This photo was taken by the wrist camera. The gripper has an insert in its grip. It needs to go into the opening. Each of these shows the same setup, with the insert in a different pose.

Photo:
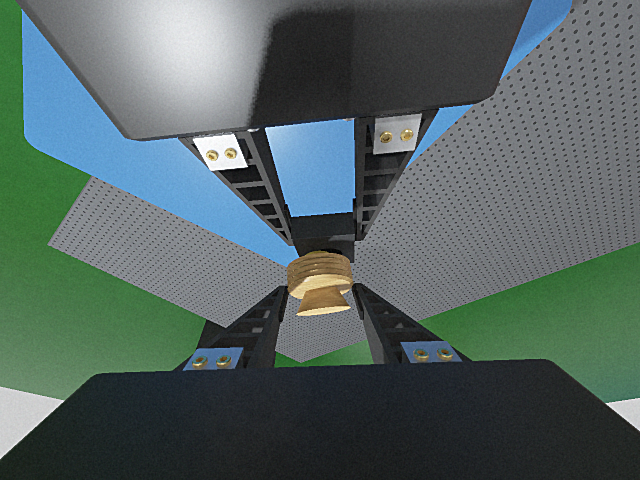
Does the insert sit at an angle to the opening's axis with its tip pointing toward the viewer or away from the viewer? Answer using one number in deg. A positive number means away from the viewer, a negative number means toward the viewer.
3

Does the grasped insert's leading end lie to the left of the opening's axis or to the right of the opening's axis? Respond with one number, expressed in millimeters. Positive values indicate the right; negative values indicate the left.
-7.4

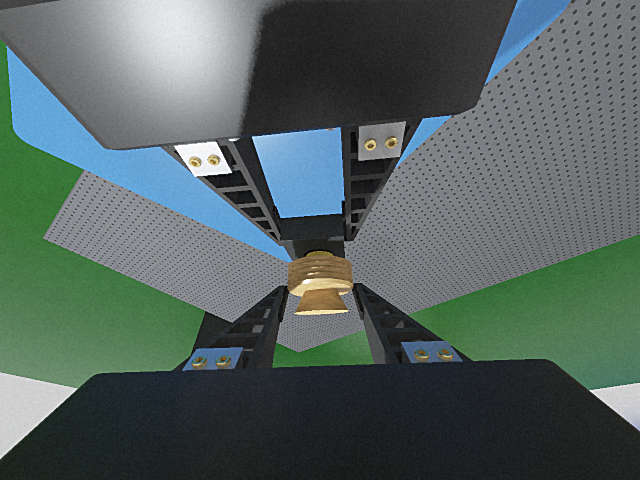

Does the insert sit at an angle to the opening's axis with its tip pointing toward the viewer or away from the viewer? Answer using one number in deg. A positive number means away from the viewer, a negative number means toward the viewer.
0

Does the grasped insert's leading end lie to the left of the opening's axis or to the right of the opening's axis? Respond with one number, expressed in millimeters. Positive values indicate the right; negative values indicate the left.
0.7

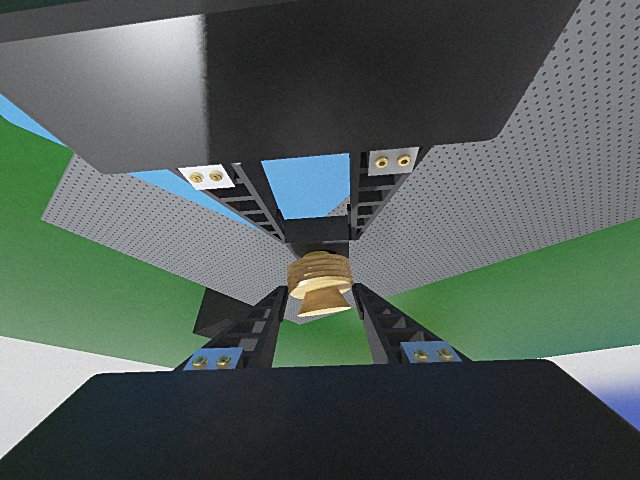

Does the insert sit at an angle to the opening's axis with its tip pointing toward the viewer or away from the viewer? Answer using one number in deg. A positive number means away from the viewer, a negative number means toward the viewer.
9

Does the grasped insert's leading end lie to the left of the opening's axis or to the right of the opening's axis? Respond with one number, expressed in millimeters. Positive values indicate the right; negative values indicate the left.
-4.0

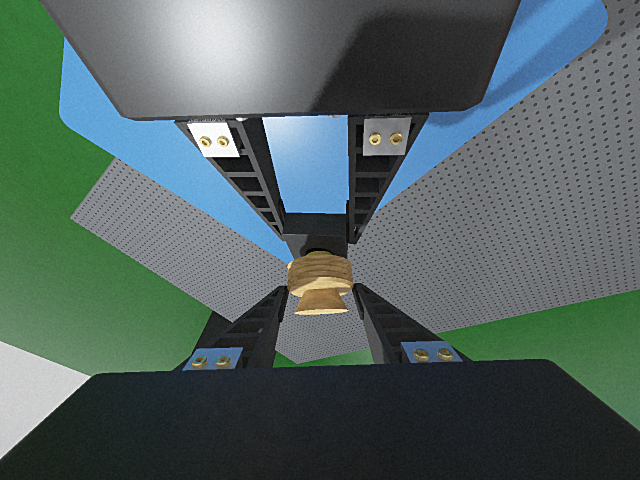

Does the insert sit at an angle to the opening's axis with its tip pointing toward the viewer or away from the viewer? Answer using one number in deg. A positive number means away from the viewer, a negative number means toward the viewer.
-1

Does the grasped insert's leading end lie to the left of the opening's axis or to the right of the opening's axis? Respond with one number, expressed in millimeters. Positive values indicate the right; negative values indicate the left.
0.0

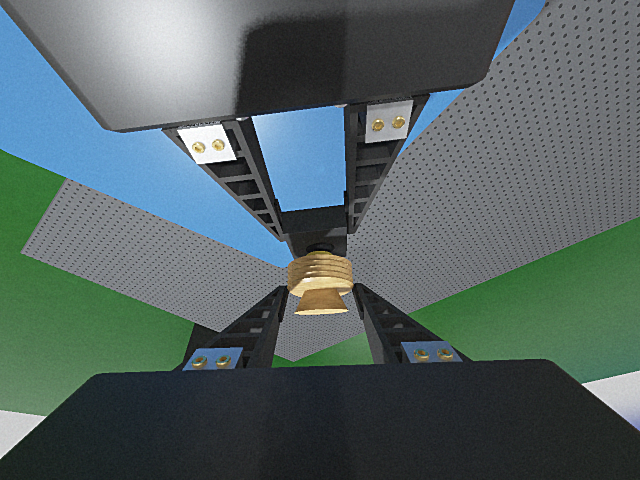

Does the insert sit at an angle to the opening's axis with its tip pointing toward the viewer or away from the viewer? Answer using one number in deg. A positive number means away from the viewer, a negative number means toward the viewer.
1

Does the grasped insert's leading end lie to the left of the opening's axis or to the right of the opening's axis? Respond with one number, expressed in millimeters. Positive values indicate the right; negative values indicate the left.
-1.0

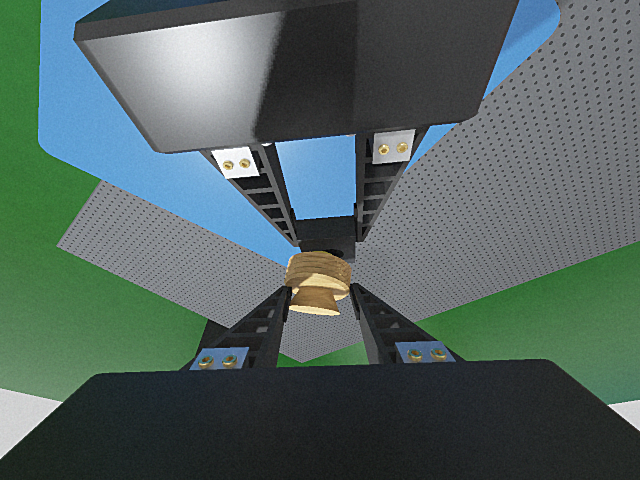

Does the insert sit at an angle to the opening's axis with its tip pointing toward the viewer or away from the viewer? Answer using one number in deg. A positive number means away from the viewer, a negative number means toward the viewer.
5

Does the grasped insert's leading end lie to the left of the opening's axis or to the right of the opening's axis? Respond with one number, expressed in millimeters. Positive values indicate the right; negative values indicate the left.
-6.4

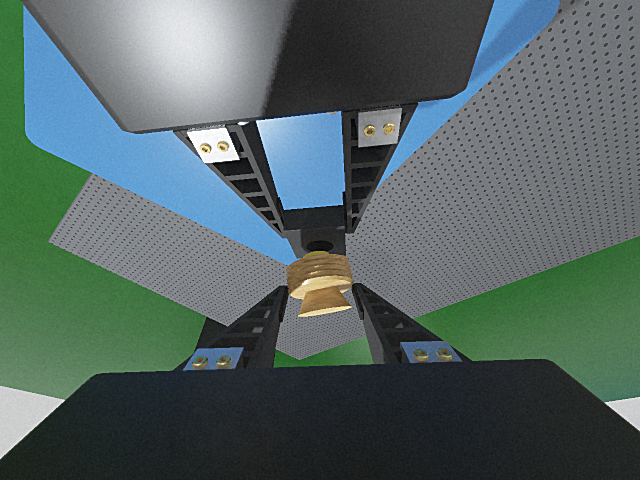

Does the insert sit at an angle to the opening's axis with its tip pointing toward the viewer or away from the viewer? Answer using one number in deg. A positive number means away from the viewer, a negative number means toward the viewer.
0

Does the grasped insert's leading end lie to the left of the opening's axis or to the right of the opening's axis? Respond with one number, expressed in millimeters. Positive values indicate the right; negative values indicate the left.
-2.9

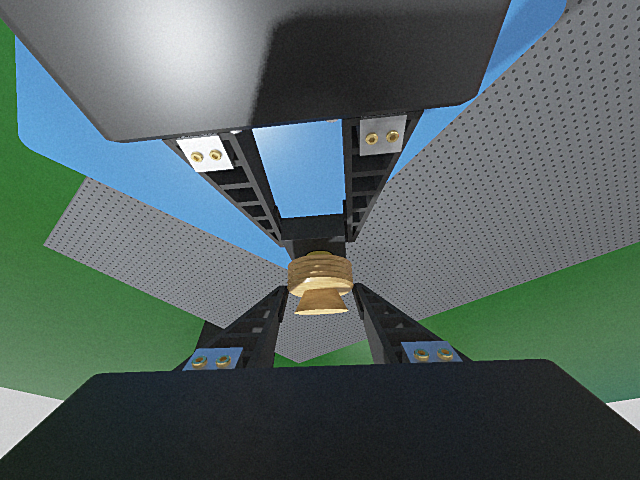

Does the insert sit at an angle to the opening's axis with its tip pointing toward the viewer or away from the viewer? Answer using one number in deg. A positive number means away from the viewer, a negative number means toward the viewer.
0

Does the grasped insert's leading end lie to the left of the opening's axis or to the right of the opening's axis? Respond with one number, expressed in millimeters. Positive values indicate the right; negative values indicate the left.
0.0
